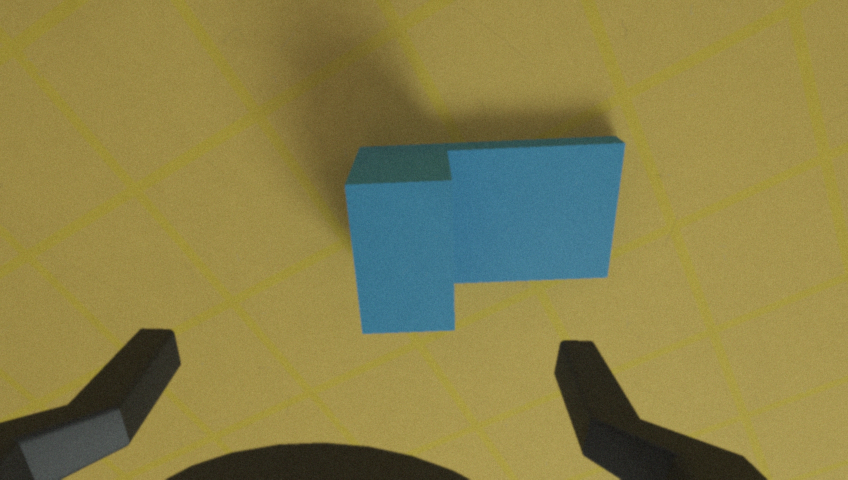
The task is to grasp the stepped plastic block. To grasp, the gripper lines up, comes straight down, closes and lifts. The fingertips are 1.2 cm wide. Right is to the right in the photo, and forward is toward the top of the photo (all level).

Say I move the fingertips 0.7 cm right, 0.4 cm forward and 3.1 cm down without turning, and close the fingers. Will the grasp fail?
Yes
